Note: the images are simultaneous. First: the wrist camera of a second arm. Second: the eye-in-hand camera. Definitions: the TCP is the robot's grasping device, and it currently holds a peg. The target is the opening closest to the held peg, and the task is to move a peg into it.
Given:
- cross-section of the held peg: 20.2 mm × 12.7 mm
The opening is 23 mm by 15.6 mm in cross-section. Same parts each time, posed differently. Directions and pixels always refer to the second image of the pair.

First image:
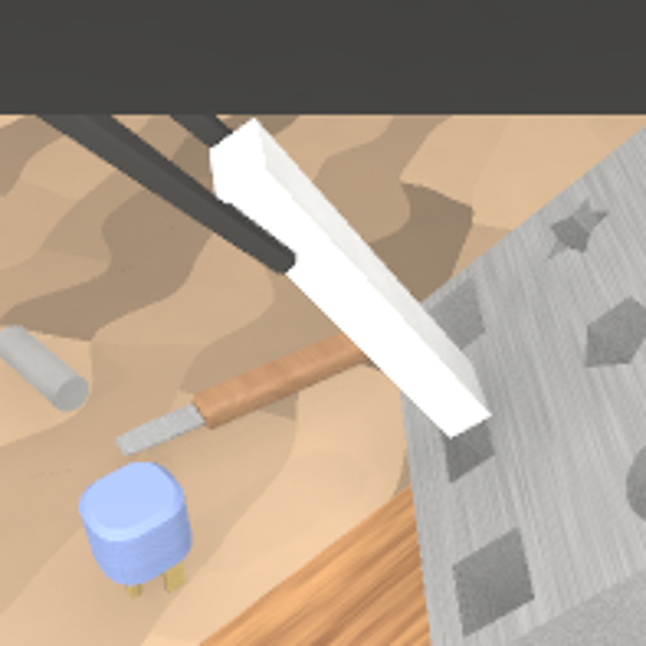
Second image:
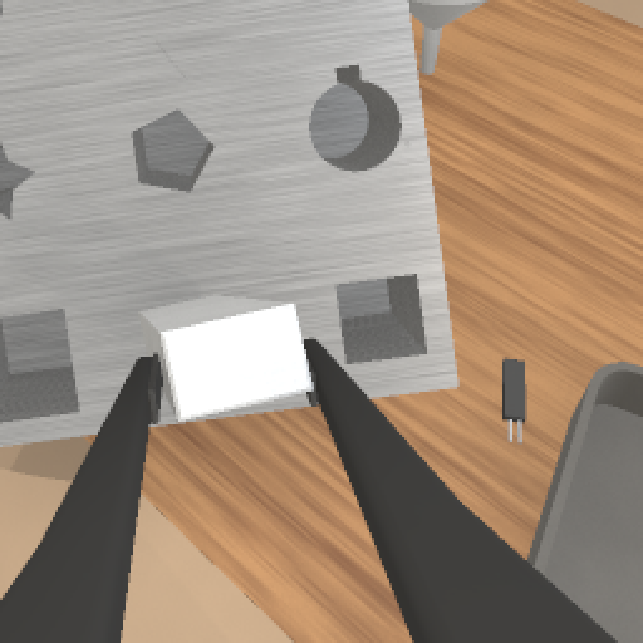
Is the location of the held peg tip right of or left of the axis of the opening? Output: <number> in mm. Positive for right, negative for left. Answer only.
-4.5

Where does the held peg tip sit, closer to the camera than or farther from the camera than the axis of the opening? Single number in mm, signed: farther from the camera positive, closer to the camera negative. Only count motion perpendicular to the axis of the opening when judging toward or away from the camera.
-6.5

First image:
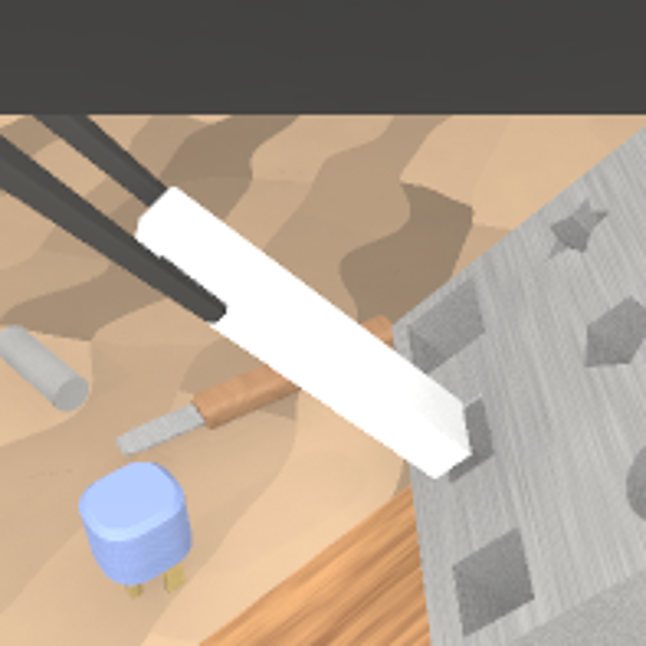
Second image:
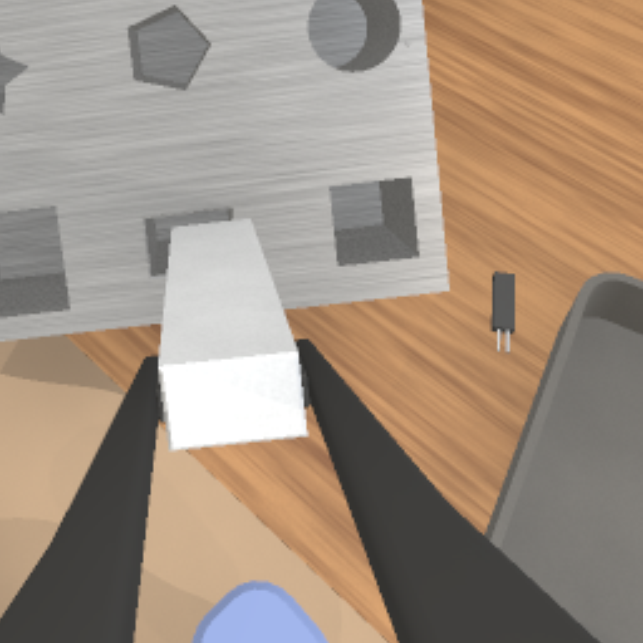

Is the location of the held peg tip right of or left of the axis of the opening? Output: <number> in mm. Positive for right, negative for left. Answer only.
5.9

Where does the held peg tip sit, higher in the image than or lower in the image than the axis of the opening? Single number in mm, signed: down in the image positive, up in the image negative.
-0.9

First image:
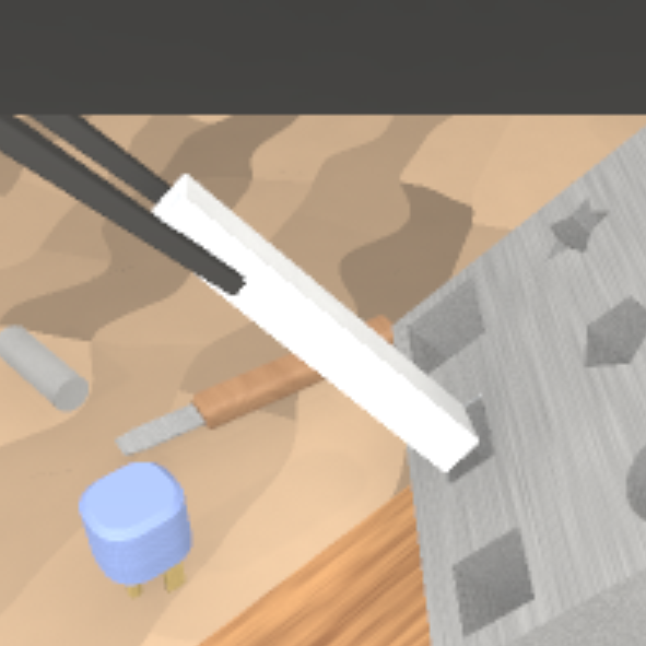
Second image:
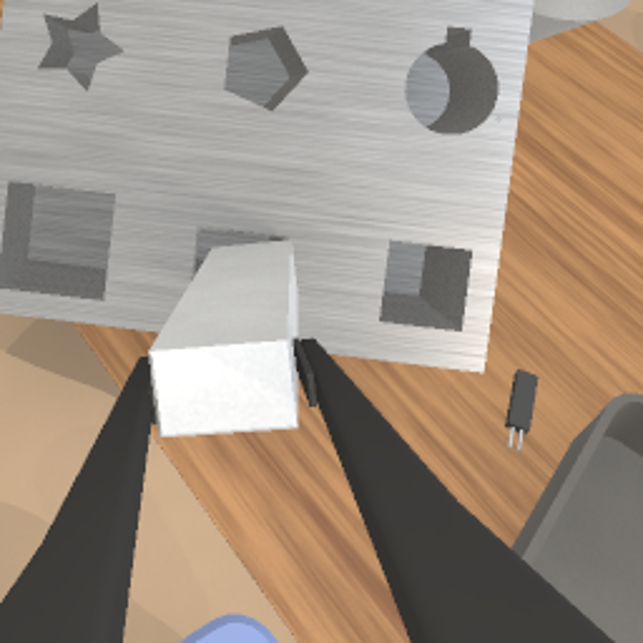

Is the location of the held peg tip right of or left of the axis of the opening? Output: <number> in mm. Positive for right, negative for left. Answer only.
3.6

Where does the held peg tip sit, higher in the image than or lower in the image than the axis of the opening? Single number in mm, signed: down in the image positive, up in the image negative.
0.3
